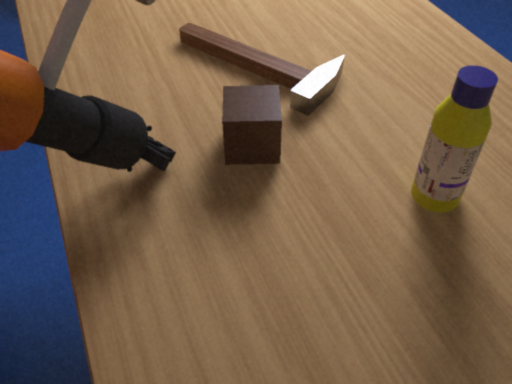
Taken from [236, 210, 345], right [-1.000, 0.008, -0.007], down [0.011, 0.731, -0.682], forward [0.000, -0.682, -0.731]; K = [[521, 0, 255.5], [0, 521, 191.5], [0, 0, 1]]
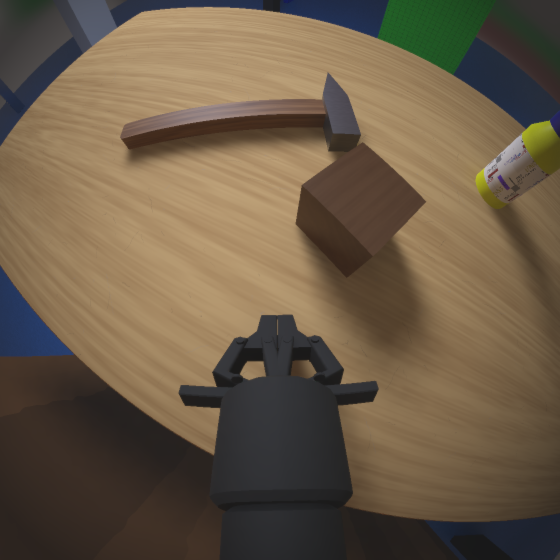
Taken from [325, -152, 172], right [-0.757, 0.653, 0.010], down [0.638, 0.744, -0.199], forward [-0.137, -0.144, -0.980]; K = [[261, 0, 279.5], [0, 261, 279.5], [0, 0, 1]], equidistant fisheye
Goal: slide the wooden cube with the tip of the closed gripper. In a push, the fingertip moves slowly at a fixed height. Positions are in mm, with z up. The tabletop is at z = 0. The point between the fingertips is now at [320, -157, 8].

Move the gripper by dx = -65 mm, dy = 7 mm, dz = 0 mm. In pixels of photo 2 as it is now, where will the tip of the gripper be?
[356, 264]

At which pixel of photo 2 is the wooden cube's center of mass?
[356, 212]

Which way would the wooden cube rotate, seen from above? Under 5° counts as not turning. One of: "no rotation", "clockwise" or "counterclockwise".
counterclockwise

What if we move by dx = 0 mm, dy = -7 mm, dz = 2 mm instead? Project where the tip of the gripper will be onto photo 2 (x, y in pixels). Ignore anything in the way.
[269, 312]
